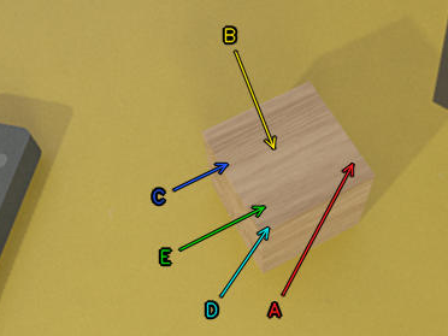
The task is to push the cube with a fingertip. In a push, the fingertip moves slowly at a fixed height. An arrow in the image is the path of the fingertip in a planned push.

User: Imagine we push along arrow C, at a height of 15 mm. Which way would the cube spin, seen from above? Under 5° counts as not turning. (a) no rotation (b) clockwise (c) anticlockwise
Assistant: b
